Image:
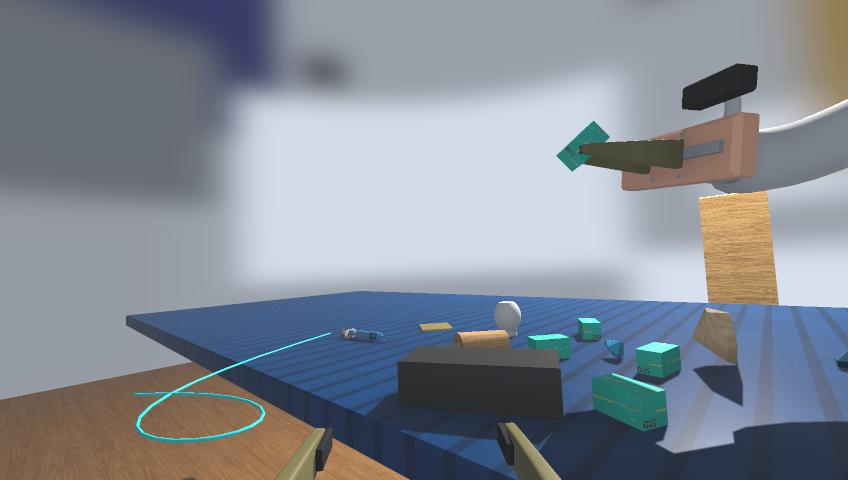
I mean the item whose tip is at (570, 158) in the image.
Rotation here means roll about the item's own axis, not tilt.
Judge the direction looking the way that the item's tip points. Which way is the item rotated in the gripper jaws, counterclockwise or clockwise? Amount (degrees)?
clockwise, 11.6°
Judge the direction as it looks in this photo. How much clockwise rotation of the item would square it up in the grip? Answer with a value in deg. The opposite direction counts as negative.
+11.6
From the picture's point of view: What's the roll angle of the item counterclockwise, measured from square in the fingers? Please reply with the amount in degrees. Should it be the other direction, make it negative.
+11.6
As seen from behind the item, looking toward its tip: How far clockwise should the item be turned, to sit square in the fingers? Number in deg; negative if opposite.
-11.6
